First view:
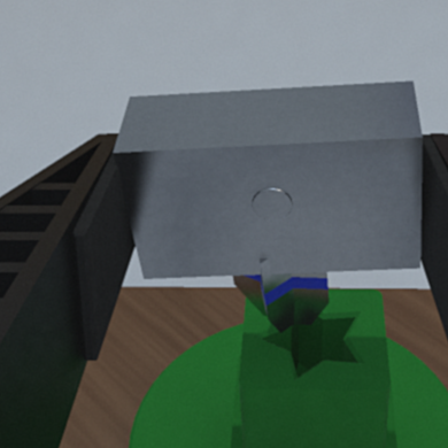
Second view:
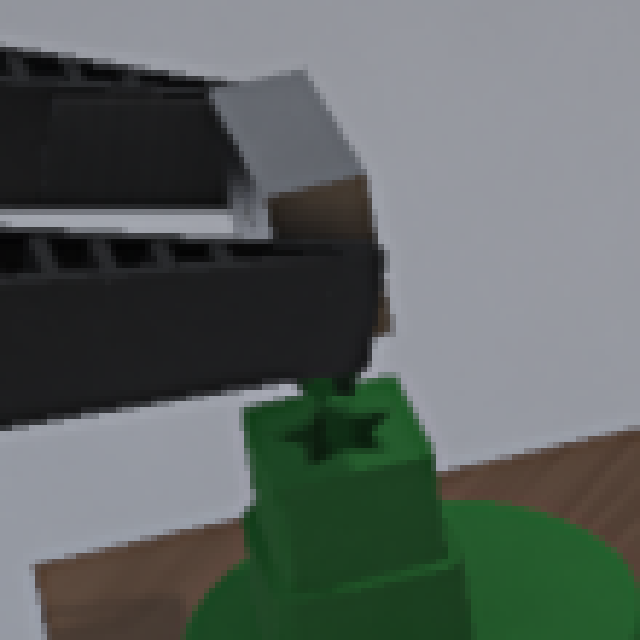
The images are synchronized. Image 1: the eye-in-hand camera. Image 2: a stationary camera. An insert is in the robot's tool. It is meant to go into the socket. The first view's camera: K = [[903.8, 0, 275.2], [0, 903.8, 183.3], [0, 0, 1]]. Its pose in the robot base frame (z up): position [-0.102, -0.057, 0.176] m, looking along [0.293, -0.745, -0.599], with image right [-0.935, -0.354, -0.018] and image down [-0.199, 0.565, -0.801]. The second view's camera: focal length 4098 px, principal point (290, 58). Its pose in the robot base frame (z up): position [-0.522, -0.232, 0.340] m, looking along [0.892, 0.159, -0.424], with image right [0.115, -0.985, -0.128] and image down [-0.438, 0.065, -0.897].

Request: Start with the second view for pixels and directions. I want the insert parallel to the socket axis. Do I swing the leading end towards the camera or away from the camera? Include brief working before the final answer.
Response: If it were straight, the insert would be seen about 60° from end-on
It's seen about 64° from end-on
Its rear end leans 64 - 60 = 4° away from the camera, so its leading end points towards the camera
=> Away
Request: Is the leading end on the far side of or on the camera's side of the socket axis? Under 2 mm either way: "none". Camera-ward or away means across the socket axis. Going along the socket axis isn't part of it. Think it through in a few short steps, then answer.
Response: The second view: leading end at (330, 388), socket at (335, 430)
The first view: leading end at (289, 314), socket at (314, 336)
Let g be the gap along the axis, d the offset away from the second view's camera, and s the offset to the right in the second view
s ≈ 0.1 mm
In the second view it looks 5.4 mm out along the axis: 0.86 g + 0.5 d = 5.4
In the first view it looks -3.8 mm across the axis (right is positive): -0.99 d + 0.14 s = -3.8
Solving: g = 4.0 mm, d = 3.9 mm
=> Far side
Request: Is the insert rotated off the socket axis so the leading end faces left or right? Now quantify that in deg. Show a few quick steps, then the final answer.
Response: Leading end at (330, 388)
30 mm back along its center line: (293, 178)
If it were straight, that would be at (301, 184)
The difference has a component of 7.3 px left
At about 7.9 px/mm, that's 7.3 / 7.9 = 0.9 mm
Its rear end leans asin(0.9 / 30) = 2° that way, so its leading end points right
=> Right, 2°
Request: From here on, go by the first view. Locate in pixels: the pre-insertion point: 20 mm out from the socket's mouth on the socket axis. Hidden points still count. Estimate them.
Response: (315, 238)
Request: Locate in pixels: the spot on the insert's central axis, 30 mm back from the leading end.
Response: (272, 157)
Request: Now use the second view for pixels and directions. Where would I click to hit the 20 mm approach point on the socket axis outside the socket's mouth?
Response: (316, 295)
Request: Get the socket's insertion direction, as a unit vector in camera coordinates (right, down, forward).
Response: [0.13, 0.90, 0.42]
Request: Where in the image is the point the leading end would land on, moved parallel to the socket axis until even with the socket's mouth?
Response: (334, 415)
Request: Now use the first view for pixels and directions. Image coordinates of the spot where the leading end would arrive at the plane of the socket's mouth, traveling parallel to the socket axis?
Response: (289, 332)
